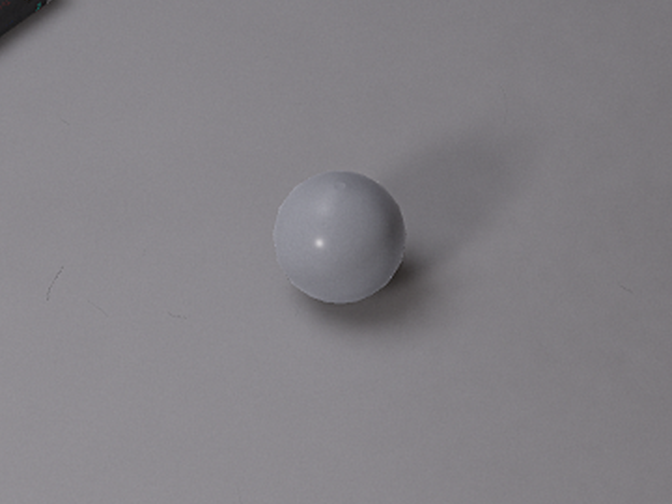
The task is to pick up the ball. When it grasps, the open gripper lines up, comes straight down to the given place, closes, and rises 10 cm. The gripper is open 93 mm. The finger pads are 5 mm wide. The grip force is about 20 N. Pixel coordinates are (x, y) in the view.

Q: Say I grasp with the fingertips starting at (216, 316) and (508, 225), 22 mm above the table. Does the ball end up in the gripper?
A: No
